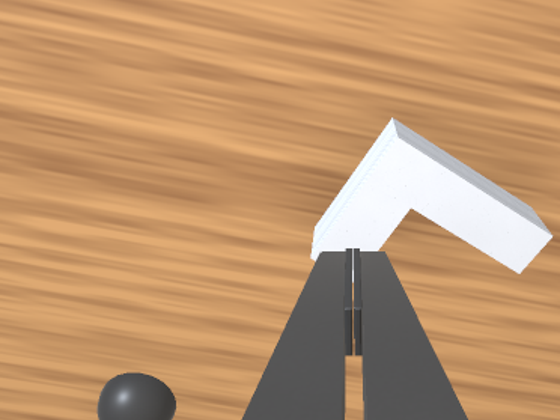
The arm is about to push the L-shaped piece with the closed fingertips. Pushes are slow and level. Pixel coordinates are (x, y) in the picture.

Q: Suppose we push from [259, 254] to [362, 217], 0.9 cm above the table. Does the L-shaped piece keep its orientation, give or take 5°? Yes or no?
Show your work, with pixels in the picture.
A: In the picture, it goes mostly right.
The center of mass is at [421, 203]. Projected to the push's height, it's at [419, 198].
The push's line passes through the center of mass.
Pushing right, through the center of mass, slides it with almost no turn.
Answer: Yes
